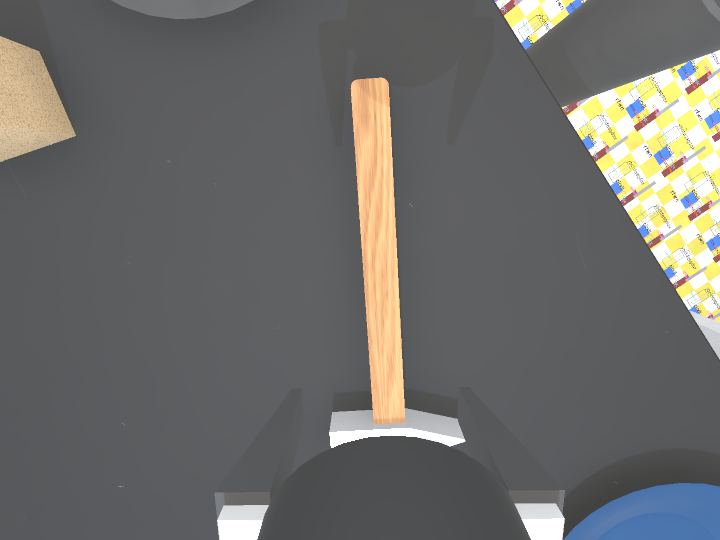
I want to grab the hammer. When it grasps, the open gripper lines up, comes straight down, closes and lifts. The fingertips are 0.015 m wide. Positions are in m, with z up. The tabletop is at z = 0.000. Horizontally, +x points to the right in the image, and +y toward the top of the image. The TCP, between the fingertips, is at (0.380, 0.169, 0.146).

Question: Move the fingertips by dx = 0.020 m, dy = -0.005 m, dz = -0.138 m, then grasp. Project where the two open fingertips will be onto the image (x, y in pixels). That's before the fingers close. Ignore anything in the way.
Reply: (356, 310) and (441, 309)

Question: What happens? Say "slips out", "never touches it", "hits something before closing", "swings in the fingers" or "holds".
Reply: swings in the fingers
